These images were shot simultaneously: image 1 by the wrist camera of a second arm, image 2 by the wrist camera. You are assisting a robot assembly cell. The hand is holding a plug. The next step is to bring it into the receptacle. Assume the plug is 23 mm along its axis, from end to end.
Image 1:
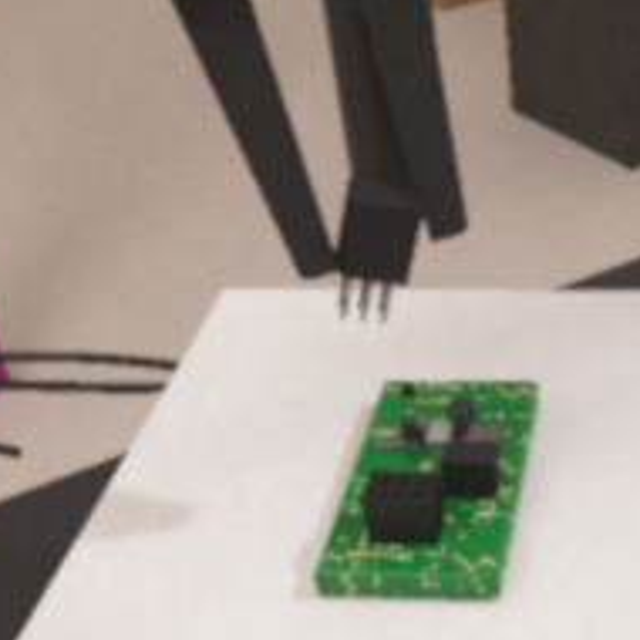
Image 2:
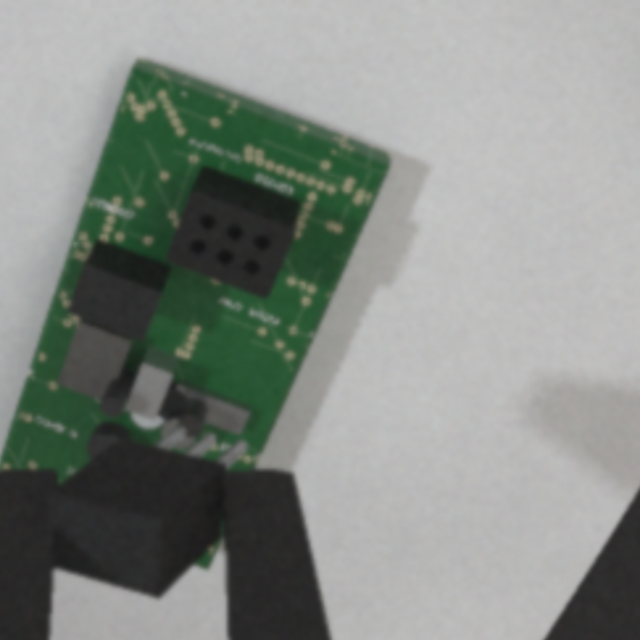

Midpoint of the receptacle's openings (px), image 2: (230, 245)
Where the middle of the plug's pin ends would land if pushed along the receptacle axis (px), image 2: (239, 332)
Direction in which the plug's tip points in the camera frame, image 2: [0.44, -0.33, 0.83]
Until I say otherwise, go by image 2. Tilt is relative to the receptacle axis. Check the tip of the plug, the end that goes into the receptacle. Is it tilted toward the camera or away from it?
Away from it
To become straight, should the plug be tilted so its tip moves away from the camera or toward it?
It should be tilted so its tip moves toward the camera.
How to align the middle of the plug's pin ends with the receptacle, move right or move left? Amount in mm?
4 mm left
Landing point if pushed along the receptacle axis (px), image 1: (384, 454)
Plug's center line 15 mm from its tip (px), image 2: (144, 510)
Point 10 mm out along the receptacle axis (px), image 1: (393, 440)
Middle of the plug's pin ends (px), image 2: (209, 454)
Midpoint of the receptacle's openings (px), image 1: (400, 486)
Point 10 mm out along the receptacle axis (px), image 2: (220, 278)
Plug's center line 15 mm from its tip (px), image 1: (377, 237)
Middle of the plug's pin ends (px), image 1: (361, 313)
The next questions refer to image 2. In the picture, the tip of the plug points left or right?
right
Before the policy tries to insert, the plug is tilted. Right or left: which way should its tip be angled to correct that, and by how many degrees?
Left, 19 degrees
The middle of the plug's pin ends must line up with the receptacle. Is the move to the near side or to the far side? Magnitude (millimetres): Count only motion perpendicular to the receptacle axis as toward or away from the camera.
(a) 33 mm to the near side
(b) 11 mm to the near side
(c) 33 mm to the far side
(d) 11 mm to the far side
b
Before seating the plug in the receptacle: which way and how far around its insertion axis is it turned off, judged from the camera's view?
counterclockwise 19°
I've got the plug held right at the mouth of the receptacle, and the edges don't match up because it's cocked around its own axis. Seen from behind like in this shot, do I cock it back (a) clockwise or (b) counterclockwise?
a
